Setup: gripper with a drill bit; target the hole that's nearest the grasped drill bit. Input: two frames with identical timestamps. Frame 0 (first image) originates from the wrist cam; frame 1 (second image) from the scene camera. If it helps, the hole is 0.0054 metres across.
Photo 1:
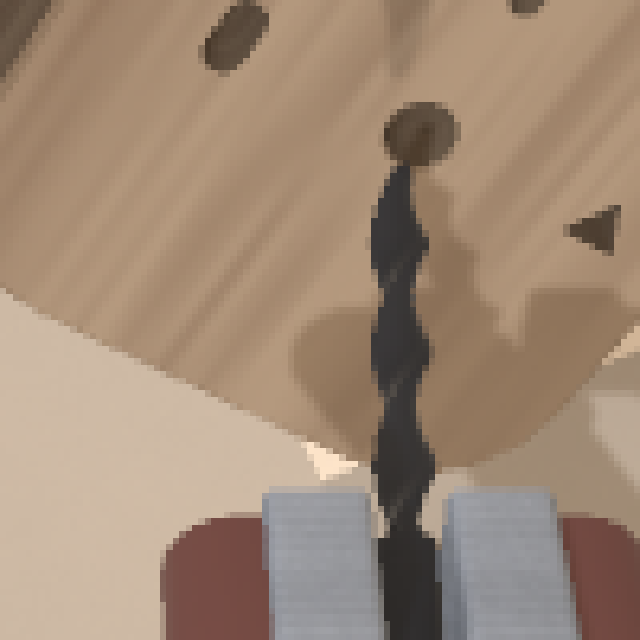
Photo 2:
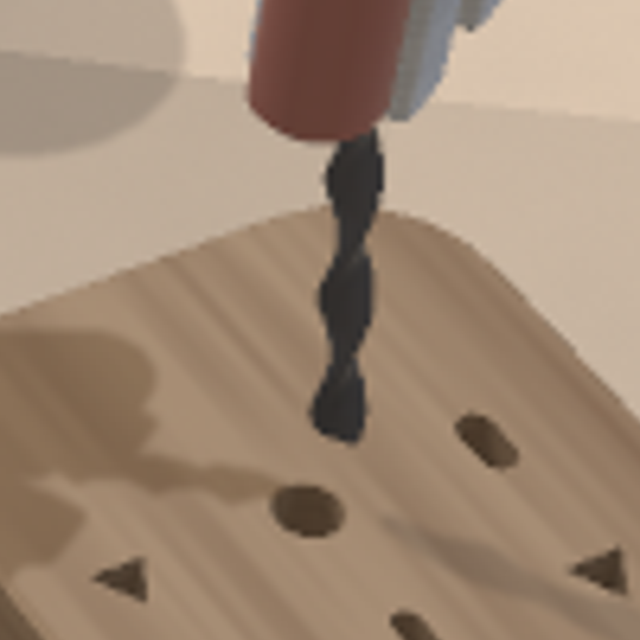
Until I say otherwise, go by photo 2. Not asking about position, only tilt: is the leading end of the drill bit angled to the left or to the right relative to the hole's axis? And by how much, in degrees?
Right, 8 degrees
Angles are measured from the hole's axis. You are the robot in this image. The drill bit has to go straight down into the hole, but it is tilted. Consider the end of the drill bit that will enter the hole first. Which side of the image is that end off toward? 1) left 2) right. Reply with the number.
2
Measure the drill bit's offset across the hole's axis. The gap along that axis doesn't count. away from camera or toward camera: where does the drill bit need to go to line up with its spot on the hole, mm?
toward camera, 2.2 mm
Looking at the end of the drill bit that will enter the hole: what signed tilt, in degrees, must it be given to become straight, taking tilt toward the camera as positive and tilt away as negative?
-6°
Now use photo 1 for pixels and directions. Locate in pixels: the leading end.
(398, 185)
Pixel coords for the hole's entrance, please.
(421, 136)
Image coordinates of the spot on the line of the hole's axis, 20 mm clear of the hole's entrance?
(448, 293)
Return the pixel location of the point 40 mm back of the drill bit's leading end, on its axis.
(408, 615)
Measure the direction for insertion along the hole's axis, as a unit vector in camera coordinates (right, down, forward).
[0.00, -0.68, 0.73]
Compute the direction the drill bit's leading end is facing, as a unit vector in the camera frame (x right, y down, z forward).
[0.06, -0.79, 0.62]
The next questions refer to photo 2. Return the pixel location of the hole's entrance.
(309, 509)
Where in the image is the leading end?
(336, 431)
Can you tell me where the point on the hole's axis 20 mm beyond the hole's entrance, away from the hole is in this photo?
(356, 319)
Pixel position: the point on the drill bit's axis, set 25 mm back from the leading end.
(355, 156)
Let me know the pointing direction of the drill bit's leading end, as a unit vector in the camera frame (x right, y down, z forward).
[0.09, 0.75, 0.66]
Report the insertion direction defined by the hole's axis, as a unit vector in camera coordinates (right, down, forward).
[-0.01, 0.65, 0.76]
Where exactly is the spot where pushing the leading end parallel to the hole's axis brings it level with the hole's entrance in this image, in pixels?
(321, 490)
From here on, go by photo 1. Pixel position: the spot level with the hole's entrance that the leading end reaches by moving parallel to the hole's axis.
(390, 137)
